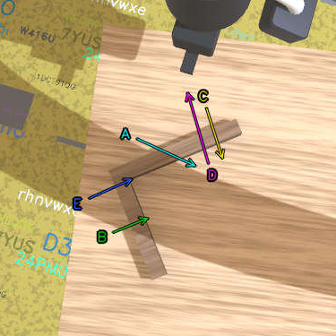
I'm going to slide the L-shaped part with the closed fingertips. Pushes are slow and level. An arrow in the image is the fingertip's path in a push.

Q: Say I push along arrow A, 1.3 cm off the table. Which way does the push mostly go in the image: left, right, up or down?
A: right

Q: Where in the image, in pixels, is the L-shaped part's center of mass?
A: (161, 184)

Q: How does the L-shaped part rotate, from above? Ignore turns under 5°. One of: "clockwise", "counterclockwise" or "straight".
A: clockwise
